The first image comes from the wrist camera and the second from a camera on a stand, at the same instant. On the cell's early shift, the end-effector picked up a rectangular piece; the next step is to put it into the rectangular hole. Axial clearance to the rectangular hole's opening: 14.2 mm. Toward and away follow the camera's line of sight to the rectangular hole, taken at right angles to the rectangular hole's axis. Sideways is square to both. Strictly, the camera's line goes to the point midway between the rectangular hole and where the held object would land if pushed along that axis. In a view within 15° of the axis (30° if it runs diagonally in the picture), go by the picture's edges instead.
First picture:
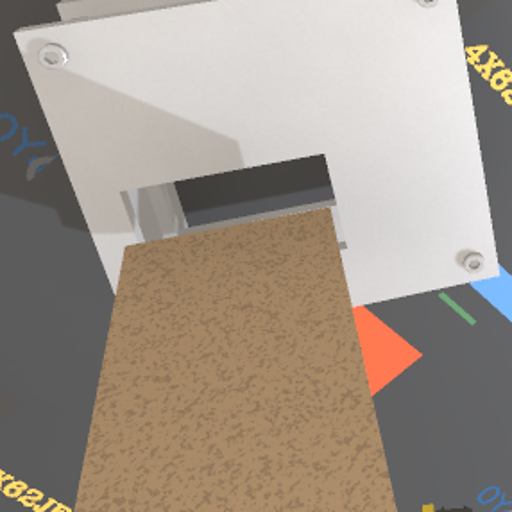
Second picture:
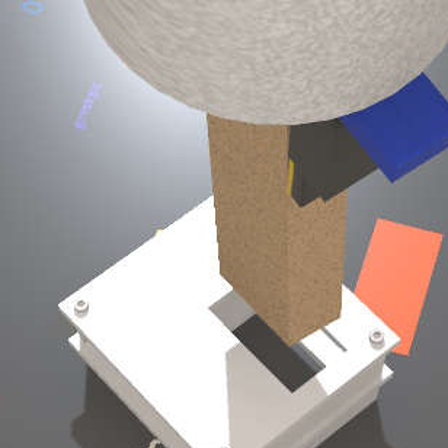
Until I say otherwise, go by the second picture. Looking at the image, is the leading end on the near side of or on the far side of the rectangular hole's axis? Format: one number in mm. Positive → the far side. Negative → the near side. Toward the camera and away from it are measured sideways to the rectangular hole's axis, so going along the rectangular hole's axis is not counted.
3.1
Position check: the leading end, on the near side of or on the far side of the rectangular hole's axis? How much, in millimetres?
far side, 3.1 mm
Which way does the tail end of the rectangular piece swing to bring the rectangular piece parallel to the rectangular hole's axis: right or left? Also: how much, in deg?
right, 2°
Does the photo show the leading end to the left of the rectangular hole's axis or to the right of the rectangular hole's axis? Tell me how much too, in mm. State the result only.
right, 0.5 mm
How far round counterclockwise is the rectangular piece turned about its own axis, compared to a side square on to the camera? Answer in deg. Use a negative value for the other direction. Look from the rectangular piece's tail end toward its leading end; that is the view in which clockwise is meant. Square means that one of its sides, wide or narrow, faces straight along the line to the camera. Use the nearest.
35
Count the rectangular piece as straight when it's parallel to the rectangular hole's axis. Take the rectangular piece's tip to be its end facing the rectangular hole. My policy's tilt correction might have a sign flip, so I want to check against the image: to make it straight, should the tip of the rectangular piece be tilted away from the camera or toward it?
The tip should be tilted away from the camera.
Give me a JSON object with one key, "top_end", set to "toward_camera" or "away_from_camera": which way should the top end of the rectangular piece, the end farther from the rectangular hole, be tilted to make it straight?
{"top_end": "toward_camera"}
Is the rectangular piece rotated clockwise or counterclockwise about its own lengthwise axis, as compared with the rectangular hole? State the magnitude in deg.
clockwise, 6°
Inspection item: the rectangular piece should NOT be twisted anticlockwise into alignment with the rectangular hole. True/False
False
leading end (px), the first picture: [239, 266]
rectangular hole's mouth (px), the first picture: [238, 221]
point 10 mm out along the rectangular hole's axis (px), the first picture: [230, 246]
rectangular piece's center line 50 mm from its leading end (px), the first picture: [245, 479]
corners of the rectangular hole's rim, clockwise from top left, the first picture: [119, 191], [324, 153], [347, 248], [154, 287]
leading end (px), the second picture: [279, 295]
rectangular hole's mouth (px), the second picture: [277, 328]
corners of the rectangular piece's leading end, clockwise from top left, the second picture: [219, 274], [270, 247], [341, 317], [289, 346]
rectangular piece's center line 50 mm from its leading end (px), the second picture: [276, 165]
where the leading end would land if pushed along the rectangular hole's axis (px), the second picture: [278, 320]
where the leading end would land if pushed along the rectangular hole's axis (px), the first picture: [250, 229]
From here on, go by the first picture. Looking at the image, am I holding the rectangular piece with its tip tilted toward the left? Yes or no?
Yes
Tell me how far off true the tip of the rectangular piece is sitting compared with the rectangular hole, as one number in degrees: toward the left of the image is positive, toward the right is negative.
10°
